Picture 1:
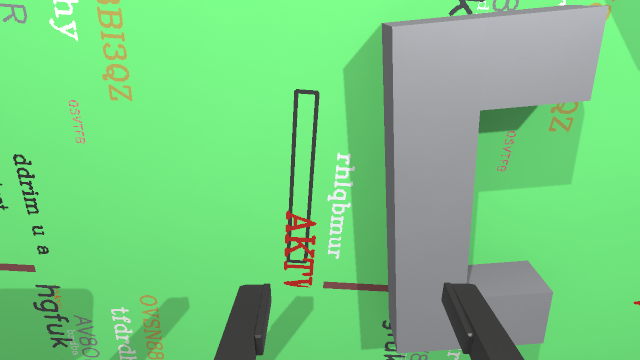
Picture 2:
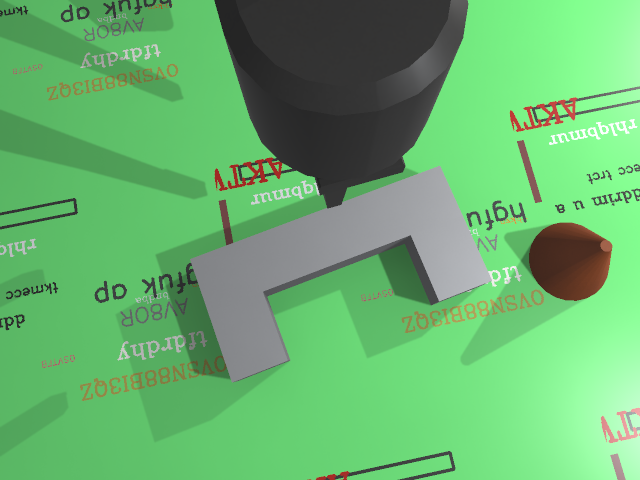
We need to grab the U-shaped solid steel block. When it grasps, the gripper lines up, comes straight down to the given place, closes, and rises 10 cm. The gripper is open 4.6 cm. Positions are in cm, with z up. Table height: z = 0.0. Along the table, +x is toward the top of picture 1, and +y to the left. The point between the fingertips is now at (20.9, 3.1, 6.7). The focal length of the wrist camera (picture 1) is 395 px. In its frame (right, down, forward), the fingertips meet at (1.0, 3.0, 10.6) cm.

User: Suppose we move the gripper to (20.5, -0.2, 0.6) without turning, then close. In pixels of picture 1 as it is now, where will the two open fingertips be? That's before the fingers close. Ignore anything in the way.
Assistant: (367, 200) and (478, 199)

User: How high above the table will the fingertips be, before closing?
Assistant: 0.6 cm

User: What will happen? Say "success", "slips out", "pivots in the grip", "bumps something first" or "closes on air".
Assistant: success
